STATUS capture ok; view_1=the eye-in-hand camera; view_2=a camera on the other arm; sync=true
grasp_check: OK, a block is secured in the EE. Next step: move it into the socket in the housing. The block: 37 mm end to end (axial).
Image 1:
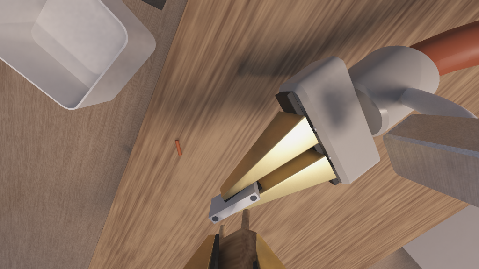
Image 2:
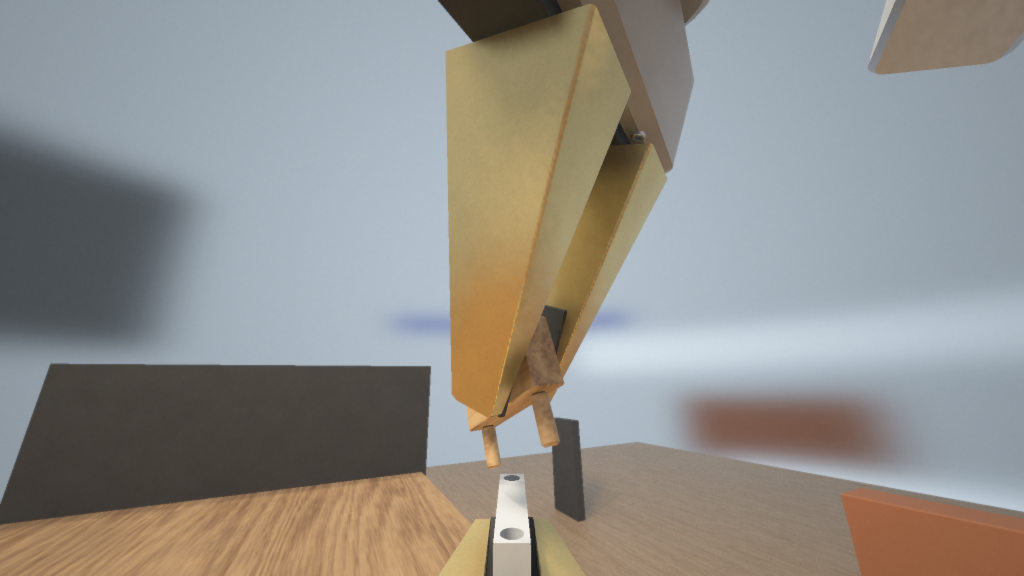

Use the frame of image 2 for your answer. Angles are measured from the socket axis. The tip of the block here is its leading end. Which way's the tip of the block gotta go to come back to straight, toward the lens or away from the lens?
Away
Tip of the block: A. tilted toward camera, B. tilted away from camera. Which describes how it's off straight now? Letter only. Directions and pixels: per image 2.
A
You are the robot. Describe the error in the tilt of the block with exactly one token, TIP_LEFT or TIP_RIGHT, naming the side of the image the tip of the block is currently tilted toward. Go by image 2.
TIP_RIGHT
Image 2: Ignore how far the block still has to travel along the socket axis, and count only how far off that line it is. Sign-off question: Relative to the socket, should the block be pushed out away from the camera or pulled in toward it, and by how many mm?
Out away from the camera, 1.2 mm
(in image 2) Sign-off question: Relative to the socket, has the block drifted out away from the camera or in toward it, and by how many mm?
In toward the camera, 1.2 mm
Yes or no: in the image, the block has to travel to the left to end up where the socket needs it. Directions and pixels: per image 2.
Yes
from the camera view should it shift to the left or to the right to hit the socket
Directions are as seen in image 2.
to the left
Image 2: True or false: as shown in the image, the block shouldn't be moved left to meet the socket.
False
